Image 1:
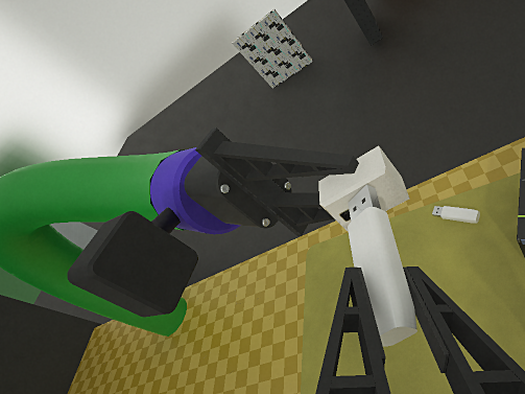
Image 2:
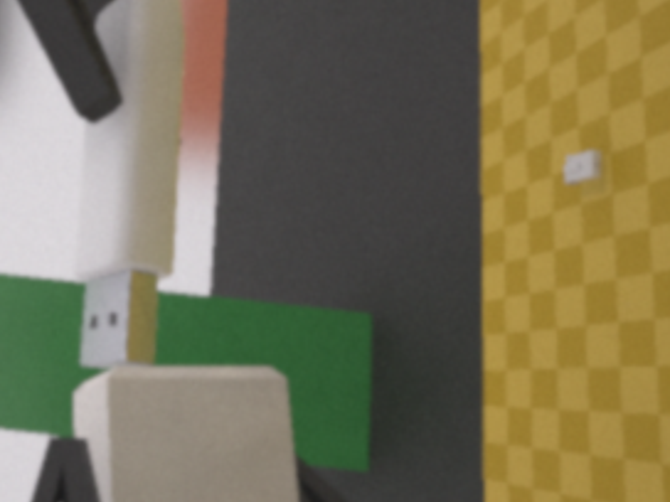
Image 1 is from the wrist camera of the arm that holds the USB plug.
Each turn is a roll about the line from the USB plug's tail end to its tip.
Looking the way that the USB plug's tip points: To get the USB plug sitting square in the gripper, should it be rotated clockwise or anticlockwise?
anticlockwise
